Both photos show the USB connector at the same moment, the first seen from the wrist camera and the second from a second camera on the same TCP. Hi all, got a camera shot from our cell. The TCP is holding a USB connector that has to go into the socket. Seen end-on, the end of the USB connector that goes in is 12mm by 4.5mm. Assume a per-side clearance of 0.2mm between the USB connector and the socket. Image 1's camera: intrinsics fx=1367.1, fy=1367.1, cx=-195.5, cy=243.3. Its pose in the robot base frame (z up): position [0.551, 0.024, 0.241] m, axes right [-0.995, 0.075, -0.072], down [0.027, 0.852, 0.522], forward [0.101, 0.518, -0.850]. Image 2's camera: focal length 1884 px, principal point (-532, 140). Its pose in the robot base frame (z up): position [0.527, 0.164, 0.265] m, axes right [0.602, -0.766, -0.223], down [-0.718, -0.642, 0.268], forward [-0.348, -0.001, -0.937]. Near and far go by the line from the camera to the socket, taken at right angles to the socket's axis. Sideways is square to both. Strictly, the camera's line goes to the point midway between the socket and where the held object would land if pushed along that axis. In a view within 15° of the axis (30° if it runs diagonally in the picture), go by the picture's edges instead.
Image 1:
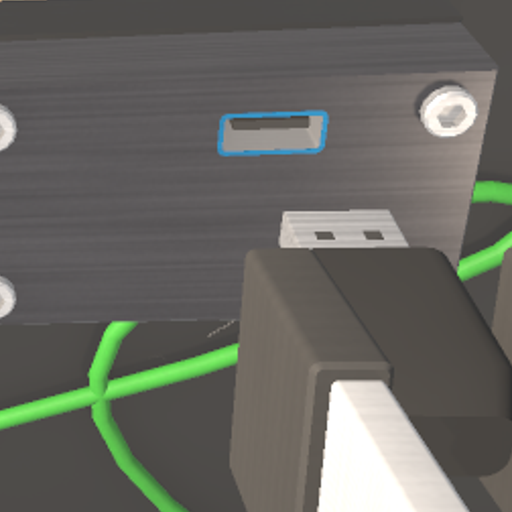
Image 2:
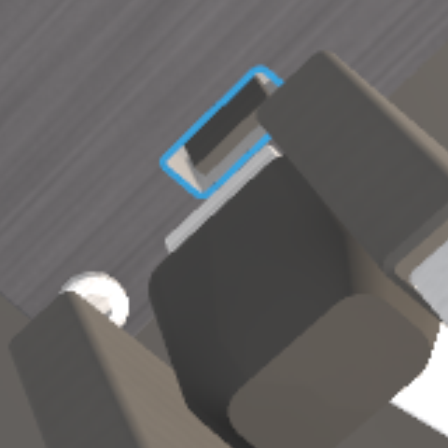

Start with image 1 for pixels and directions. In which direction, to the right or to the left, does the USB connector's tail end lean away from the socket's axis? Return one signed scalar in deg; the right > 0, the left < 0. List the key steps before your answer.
Tip at (333, 226)
30 mm back along its center line: (409, 383)
If it were straight, that would be at (411, 382)
The difference has a component of 2.6 px to the left
At about 10.82 px/mm, that's 2.6 / 10.82 = 0.2 mm
Its tail end leans asin(0.2 / 30) = 0° that way
Answer: 0
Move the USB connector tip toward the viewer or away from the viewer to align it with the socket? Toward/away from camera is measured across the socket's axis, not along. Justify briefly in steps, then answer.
Image 1: tip at (333, 226), socket at (272, 133)
Image 2: tip at (233, 208), socket at (230, 133)
Let g be the gap along the axis, d the offset away from image 1's camera, and s the offset to the right in image 1
s ≈ 1.6 mm
In image 1 it looks 12.8 mm out along the axis: 0.5 g + 0.86 d - 0.01 s = 12.8
In image 2 it looks 5.9 mm out along the axis: 0.3 g - 0.67 d + 0.68 s = 5.9
Solving: g = 21.5 mm, d = 2.4 mm
Answer: Toward
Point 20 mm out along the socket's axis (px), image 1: (309, 210)
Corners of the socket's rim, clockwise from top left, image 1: (225, 118), (323, 114), (319, 148), (222, 151)
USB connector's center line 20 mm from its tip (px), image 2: (275, 285)
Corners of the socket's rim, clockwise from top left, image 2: (164, 162), (259, 70), (298, 102), (202, 194)
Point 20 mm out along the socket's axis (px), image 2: (266, 194)
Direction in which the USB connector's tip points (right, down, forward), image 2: [0.22, -0.26, 0.94]
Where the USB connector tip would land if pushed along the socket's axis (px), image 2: (199, 142)
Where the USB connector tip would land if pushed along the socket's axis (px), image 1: (291, 142)
